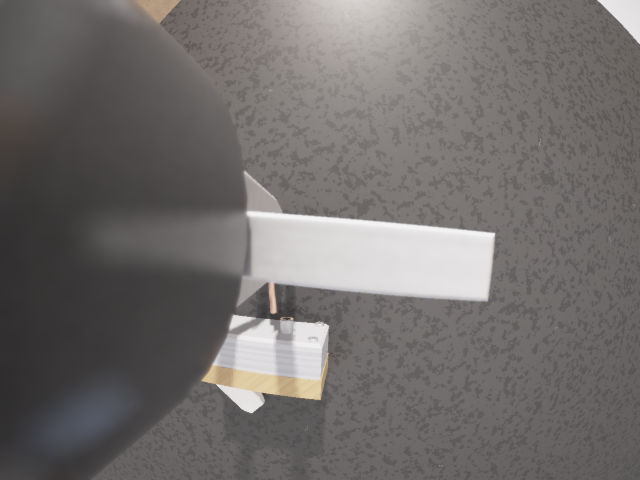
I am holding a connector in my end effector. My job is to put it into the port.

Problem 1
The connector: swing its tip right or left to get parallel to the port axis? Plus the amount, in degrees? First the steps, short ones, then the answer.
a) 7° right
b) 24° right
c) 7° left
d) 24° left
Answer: Tip at (274, 313)
10 mm back along its center line: (272, 295)
If it were straight, that would be at (274, 295)
The difference has a component of 2.2 px left
At about 1.83 px/mm, that's 2.2 / 1.83 = 1.2 mm
Its back end leans asin(1.2 / 10) = 7° that way, so its tip points right
So: c
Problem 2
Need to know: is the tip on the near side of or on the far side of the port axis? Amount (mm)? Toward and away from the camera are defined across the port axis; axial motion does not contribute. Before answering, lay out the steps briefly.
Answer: Tip at (274, 313), port at (286, 318)
Gap along the axis ≈ 4.0 mm
Pushed straight in, it lands at (274, 320)
Its miss has a component of 1.7 px to the near side
Scale that way ≈ 0.51 px/mm
Offset = 1.7 / 0.51 = 3.3 mm
So: 3.3 mm to the near side
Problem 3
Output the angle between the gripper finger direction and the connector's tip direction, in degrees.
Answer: 90
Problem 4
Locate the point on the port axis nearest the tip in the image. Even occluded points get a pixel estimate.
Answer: (286, 311)
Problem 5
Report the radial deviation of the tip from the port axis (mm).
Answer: 7.7
